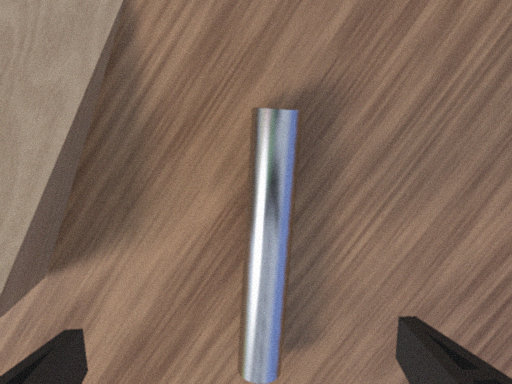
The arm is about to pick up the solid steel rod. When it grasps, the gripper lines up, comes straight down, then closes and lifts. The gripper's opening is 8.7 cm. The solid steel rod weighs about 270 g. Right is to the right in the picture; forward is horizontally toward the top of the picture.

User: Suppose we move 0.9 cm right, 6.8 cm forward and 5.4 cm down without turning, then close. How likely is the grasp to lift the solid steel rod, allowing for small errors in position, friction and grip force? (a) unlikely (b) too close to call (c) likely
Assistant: b
